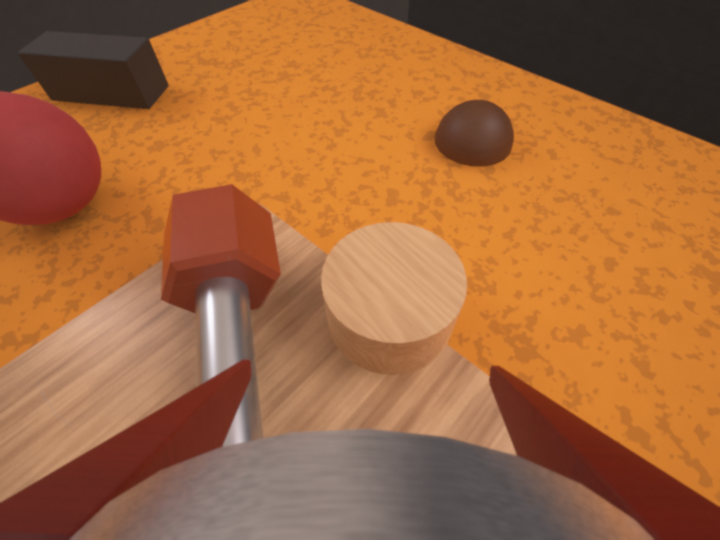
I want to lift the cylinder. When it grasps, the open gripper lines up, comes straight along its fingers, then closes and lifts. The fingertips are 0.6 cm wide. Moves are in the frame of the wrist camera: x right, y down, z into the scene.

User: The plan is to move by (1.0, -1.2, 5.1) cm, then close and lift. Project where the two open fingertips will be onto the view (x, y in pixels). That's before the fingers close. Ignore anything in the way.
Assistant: (307, 311) and (473, 314)

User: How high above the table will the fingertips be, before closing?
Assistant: 3.6 cm

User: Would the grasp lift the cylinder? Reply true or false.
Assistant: false
